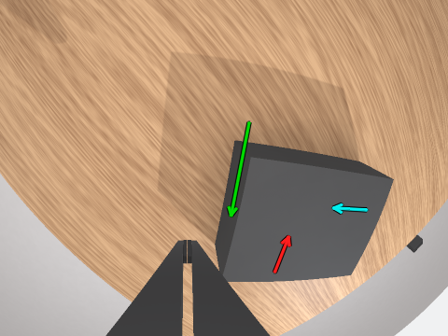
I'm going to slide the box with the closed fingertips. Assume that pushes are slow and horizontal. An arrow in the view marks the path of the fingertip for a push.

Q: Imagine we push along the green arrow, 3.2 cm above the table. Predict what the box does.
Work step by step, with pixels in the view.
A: The push goes from (249, 122) to (231, 215).
In the view, it goes mostly down.
The center of mass is at (304, 216).
The push's line passes left of the center of mass.
Pushing down, left of the center of mass, turns it counterclockwise.
Answer: It slides, and turns counterclockwise by about 30° (seen from above).
